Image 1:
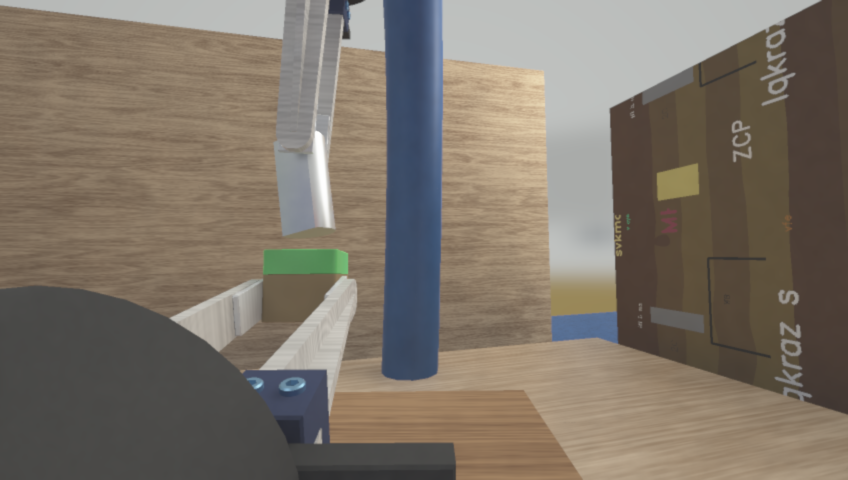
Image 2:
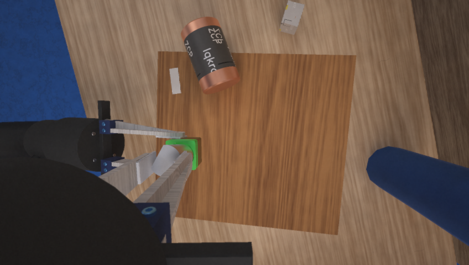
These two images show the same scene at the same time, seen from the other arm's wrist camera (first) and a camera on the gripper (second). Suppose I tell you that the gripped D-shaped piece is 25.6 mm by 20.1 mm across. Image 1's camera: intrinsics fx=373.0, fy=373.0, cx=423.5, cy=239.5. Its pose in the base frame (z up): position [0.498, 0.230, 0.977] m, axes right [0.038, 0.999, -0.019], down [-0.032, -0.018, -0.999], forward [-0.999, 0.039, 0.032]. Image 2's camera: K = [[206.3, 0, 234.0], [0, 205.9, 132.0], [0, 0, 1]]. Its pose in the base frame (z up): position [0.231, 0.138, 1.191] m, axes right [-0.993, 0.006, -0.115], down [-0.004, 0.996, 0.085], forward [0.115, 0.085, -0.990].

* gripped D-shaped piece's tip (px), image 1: (309, 233)
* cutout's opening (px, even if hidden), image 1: (309, 251)
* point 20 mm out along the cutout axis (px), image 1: (310, 210)
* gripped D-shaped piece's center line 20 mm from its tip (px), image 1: (305, 194)
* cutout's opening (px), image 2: (180, 155)
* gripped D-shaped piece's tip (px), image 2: (180, 156)
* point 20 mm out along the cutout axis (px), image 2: (174, 159)
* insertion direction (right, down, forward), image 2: [0.05, -0.09, 0.99]
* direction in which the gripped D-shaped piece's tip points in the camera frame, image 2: [0.00, 0.04, 1.00]
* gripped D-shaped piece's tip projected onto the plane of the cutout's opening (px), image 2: (183, 154)
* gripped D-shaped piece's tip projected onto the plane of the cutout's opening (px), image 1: (309, 252)
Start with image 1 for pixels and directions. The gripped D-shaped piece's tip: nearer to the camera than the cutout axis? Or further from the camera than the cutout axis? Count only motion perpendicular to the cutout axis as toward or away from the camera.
further
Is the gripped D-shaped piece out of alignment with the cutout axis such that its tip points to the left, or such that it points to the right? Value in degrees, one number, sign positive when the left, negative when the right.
-6.8
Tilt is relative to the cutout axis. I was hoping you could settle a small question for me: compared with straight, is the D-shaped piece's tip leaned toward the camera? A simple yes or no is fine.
Yes
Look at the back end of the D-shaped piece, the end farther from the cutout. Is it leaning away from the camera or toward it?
Away
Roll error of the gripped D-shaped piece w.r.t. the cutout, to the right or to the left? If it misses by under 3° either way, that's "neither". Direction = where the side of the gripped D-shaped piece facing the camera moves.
left
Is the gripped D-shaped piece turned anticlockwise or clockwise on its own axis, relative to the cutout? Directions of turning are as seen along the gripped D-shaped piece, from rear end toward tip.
clockwise
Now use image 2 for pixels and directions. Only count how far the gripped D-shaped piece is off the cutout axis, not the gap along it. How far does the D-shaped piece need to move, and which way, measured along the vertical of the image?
1 mm toward the bottom
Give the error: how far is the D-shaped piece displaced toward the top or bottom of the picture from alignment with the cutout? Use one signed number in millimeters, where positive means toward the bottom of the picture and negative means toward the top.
-1 mm
